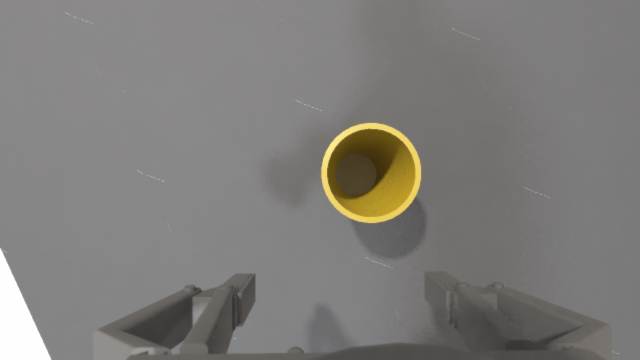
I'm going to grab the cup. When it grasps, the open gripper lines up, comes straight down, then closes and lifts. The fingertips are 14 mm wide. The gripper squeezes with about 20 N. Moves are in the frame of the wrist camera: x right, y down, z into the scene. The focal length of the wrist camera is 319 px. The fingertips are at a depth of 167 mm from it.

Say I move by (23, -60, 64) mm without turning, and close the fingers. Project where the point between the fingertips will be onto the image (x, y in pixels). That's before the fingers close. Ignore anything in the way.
(365, 173)

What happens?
It's held firmly, and lifts cleanly.

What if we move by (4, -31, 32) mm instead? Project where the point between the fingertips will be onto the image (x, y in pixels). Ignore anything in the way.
(343, 219)

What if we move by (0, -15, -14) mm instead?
(341, 264)
